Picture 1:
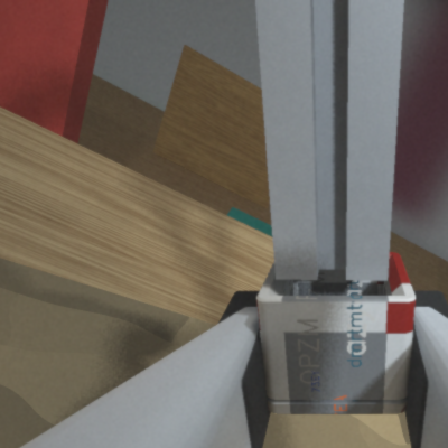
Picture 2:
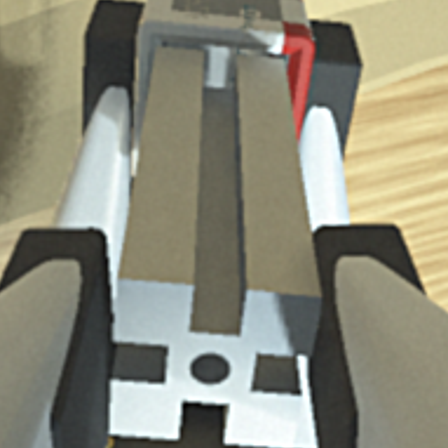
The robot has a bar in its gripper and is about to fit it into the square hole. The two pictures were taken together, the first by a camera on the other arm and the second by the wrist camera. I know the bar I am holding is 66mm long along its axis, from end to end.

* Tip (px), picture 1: (333, 261)
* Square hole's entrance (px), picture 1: (337, 272)
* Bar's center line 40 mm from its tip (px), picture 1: (332, 13)
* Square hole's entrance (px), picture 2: (218, 113)
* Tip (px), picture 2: (214, 113)
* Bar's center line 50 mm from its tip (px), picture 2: (211, 282)
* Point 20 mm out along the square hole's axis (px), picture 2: (217, 166)
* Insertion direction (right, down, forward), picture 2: [0.02, -0.57, 0.82]
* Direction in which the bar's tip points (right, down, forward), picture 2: [0.01, -0.58, 0.81]
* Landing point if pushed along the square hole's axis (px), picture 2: (214, 108)
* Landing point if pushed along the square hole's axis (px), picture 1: (333, 271)
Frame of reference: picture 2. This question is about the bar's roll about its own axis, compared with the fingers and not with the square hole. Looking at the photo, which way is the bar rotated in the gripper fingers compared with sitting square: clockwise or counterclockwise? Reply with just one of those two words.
clockwise
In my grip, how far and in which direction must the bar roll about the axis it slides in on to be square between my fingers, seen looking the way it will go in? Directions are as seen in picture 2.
7° counterclockwise
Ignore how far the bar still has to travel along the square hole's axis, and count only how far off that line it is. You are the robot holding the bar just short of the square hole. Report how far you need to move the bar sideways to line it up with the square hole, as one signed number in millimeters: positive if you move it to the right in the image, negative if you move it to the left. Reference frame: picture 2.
+0.8 mm
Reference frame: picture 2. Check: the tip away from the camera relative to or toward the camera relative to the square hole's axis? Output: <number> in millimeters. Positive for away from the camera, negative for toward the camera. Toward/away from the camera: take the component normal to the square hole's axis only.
-0.8
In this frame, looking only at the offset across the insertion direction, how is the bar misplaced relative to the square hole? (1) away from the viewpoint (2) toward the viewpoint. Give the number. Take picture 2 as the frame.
2
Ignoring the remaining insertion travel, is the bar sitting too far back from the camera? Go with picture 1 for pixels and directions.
Yes.
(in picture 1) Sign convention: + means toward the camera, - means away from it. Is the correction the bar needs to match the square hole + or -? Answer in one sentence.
The correction is +.
